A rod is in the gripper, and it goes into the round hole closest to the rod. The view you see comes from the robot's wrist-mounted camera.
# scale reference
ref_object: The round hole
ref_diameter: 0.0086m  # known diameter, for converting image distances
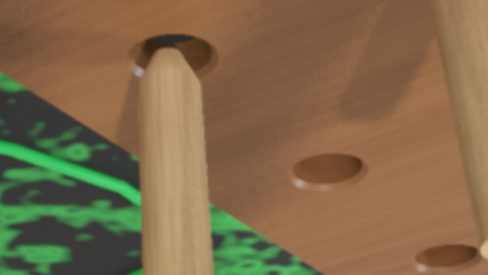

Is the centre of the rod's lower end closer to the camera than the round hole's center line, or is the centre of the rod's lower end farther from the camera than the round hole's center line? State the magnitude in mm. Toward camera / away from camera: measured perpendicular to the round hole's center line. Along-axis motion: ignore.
1.0 mm closer
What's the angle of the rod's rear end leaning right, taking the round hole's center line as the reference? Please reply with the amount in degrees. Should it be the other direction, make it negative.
0
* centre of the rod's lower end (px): (167, 55)
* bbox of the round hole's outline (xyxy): [132, 37, 212, 80]
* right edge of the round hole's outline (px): (212, 58)
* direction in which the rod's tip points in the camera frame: [-0.01, -0.79, 0.62]
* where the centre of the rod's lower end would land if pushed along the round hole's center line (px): (167, 54)
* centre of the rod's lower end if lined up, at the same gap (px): (172, 60)
